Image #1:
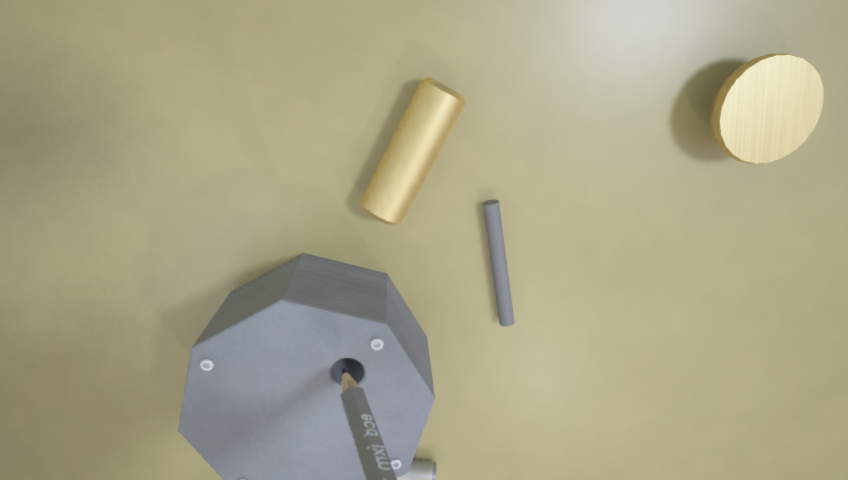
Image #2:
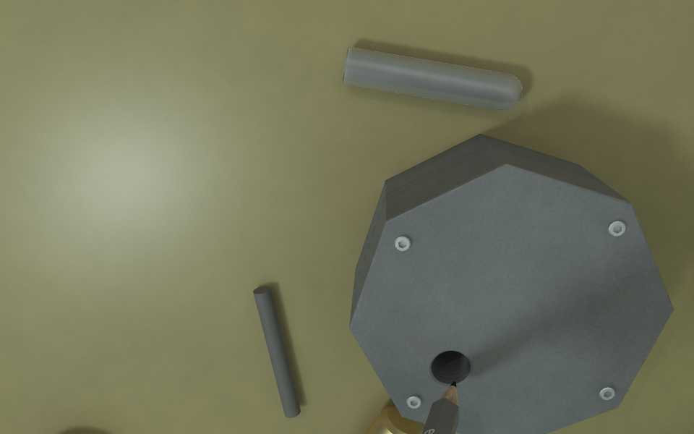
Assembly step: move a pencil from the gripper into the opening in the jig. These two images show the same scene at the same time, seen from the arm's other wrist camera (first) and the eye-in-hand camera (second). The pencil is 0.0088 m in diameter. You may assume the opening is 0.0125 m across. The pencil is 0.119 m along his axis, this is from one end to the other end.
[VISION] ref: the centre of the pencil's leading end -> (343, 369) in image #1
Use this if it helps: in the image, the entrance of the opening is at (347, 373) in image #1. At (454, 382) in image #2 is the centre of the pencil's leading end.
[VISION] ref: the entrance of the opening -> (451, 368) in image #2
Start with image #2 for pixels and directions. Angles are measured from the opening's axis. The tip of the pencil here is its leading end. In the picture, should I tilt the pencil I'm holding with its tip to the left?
Yes

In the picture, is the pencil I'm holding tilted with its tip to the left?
No

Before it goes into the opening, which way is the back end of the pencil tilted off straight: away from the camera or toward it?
The back end is tilted 6° toward the camera.

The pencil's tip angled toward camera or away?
away

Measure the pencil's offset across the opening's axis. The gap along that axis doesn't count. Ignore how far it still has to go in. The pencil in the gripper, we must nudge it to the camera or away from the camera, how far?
To the camera, 3.5 mm.

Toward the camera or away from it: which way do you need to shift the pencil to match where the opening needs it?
Toward
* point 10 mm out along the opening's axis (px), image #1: (345, 390)
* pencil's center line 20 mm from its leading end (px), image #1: (355, 405)
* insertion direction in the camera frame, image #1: [-0.06, -0.34, 0.94]
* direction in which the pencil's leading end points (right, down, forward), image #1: [-0.34, -0.35, 0.87]
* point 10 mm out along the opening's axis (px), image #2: (454, 388)
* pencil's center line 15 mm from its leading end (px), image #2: (446, 410)
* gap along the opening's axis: 2.4 mm
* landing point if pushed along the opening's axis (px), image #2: (453, 377)
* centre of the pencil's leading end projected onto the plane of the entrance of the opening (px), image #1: (344, 365)
